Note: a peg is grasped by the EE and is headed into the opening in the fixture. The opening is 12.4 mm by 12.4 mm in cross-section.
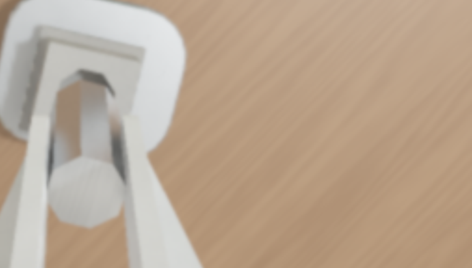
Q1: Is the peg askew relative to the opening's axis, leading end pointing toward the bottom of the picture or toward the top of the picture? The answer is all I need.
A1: Up

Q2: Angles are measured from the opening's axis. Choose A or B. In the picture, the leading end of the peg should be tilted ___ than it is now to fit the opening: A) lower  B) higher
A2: A

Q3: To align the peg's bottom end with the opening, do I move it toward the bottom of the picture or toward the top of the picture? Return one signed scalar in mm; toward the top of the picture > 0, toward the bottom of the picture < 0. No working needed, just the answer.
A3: -3.4

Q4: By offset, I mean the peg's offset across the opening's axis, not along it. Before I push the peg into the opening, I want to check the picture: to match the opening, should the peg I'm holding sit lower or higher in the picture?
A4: lower

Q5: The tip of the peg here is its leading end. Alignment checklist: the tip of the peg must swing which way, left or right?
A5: left

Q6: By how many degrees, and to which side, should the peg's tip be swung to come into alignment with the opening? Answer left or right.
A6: 3 degrees, left
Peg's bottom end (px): (84, 111)
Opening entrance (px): (85, 98)
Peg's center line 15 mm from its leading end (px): (84, 149)
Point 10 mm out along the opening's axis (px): (88, 107)
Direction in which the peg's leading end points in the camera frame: [0.00, -0.38, 0.93]
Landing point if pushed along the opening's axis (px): (74, 82)
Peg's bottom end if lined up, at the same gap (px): (96, 129)
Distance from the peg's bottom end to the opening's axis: 4.1 mm
